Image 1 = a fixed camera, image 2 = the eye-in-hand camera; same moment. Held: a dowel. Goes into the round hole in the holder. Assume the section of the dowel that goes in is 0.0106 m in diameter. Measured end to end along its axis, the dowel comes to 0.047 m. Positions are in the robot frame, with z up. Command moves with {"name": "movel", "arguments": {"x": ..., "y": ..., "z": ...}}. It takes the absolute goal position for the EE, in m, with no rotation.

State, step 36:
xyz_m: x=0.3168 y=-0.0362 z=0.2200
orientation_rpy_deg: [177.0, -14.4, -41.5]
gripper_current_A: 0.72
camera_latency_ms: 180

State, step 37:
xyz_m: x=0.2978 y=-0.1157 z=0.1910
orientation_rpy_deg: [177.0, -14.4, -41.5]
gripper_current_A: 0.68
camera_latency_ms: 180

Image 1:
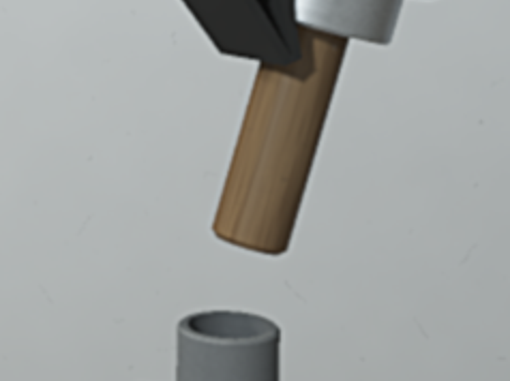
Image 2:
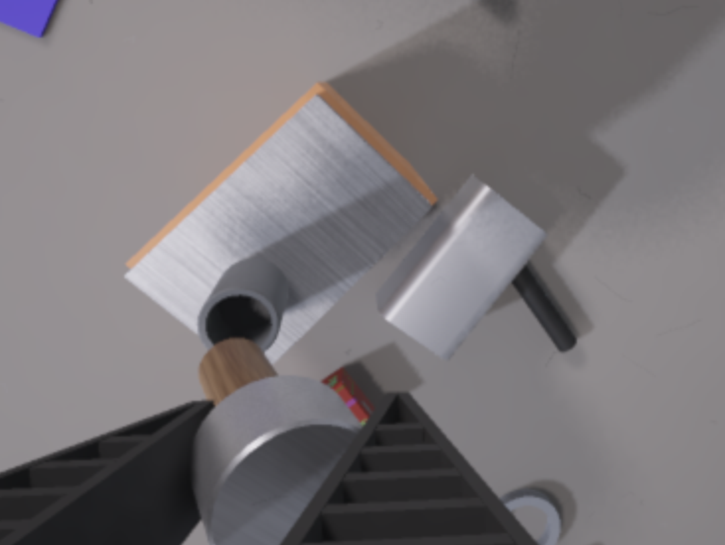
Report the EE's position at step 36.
x=0.3168 y=-0.0362 z=0.2200

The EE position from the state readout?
x=0.2978 y=-0.1157 z=0.1910
